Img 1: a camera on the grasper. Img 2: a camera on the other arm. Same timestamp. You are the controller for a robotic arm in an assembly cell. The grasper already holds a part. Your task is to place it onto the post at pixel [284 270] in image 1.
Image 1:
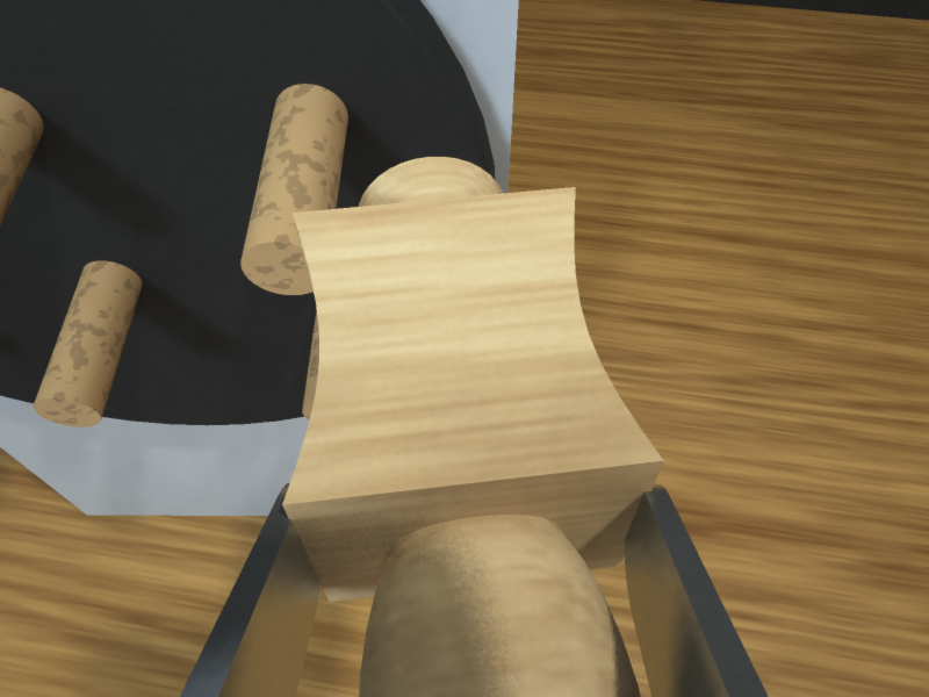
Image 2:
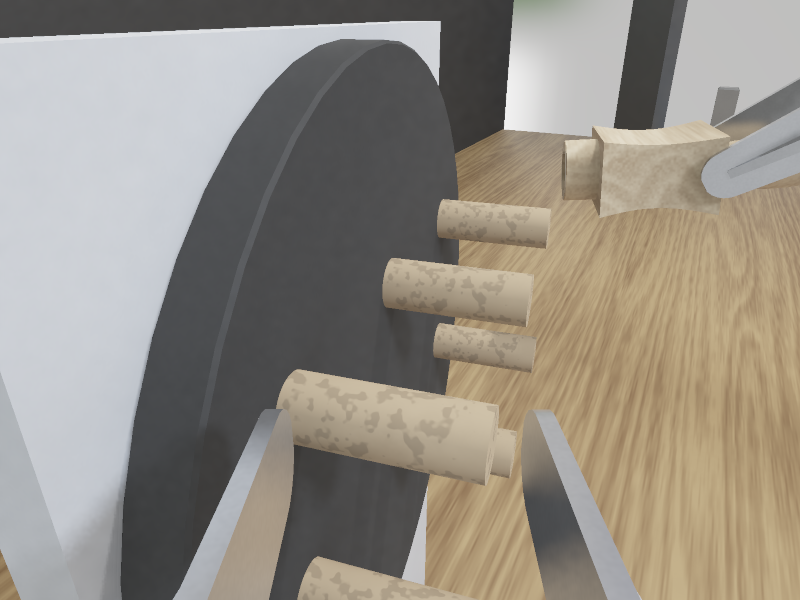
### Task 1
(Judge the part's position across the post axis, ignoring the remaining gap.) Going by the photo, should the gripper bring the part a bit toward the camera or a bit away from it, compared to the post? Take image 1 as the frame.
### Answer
A bit away from the camera, 20.4 mm.

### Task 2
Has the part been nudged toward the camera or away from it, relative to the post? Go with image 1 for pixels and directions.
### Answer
Toward it

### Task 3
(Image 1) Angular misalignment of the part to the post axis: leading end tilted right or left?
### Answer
left

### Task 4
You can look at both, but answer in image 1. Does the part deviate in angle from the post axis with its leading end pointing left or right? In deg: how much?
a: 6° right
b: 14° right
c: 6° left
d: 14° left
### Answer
c

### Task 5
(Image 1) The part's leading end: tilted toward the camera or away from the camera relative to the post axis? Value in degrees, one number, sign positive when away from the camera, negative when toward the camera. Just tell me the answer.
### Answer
6
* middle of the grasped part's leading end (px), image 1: (432, 216)
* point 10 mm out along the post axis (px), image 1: (275, 317)
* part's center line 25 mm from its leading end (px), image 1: (449, 345)
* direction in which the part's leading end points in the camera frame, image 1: [-0.12, -0.79, 0.60]
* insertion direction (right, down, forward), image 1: [0.01, -0.84, 0.54]
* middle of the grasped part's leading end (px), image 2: (563, 170)
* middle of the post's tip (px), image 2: (548, 228)
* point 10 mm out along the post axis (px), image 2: (577, 231)
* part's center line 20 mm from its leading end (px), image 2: (617, 168)
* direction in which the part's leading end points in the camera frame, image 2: [-0.98, 0.00, 0.19]
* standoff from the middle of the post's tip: 1.8 mm
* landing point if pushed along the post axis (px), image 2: (558, 170)
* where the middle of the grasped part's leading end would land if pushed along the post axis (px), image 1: (432, 207)

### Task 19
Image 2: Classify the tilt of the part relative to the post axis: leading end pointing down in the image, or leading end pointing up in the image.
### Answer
down

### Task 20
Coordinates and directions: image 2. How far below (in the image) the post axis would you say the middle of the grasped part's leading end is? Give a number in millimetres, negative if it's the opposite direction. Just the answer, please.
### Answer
-21.8

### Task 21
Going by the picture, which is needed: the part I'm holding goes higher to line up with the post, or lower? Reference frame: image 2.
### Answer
lower

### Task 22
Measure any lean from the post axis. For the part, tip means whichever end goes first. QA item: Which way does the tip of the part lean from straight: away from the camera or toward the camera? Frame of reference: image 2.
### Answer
The tip leans 6° toward the camera.

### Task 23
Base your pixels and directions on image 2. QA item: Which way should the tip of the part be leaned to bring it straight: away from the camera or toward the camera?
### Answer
The tip should be leaned 6° away from the camera.
